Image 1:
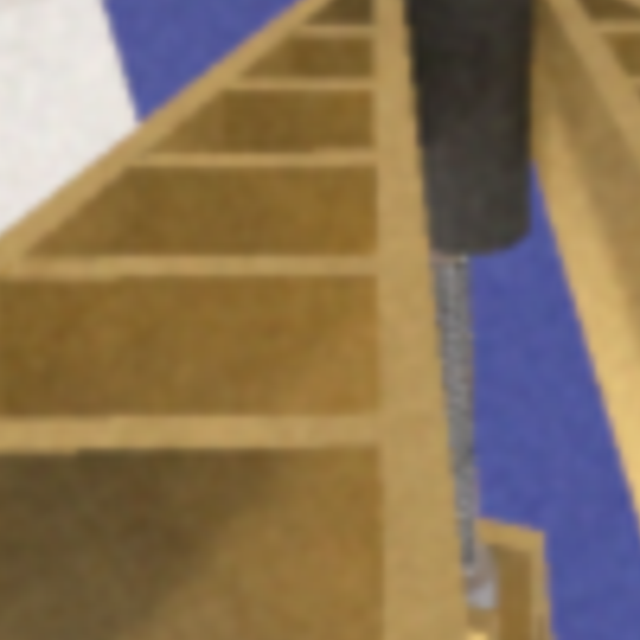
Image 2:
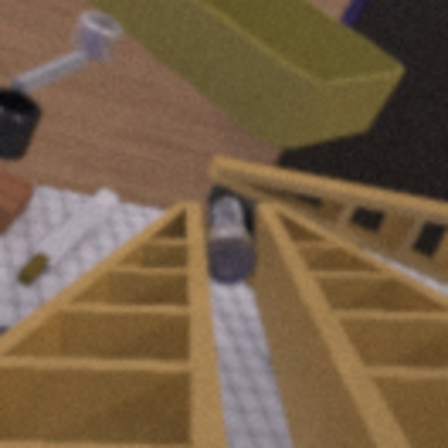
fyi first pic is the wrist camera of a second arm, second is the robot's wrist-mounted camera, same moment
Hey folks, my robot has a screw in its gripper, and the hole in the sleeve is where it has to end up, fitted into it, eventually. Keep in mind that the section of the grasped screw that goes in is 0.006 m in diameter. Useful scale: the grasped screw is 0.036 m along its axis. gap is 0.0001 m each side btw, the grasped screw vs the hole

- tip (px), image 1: [436, 250]
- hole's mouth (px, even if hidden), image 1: [466, 230]
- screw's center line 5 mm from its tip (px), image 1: [438, 302]
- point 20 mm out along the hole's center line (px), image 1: [466, 443]
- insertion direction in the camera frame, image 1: [-0.01, -0.97, -0.24]
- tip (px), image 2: [227, 212]
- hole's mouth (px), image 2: [237, 226]
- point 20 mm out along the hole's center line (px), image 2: [242, 250]
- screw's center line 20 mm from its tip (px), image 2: [227, 236]
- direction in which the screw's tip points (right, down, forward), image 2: [0.09, -0.18, 0.98]
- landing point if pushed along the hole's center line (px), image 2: [226, 209]
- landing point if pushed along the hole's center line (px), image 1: [436, 213]
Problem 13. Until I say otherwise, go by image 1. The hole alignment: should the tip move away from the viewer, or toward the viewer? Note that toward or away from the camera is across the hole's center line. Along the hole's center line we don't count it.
toward
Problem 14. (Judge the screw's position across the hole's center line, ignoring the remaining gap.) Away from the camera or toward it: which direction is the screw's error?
Away from the camera.
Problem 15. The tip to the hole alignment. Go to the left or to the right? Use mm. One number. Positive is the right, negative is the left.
3
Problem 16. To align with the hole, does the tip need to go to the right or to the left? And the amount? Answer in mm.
3 mm right
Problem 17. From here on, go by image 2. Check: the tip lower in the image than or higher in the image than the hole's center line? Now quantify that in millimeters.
4 mm higher
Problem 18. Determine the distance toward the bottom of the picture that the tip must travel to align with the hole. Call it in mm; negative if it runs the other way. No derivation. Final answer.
4
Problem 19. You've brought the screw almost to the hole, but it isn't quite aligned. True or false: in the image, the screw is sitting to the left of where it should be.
True
